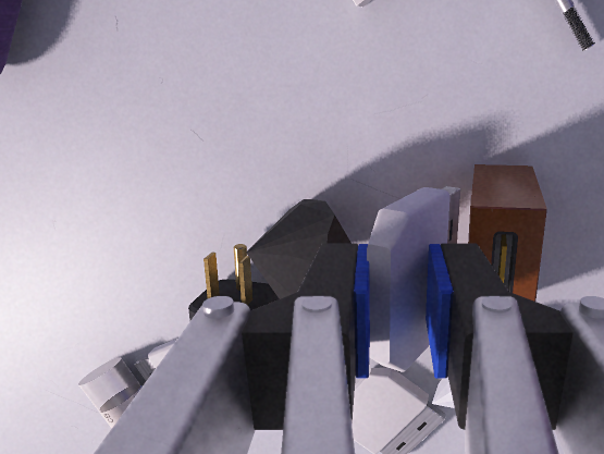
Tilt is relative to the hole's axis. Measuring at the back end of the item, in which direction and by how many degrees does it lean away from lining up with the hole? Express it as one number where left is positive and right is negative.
+19.7°

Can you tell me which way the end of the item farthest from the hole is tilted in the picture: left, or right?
Left

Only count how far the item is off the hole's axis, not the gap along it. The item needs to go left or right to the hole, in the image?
Right

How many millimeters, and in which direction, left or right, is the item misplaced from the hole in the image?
14 mm, left

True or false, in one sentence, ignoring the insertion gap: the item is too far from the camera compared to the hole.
False, it is not too far from the camera.
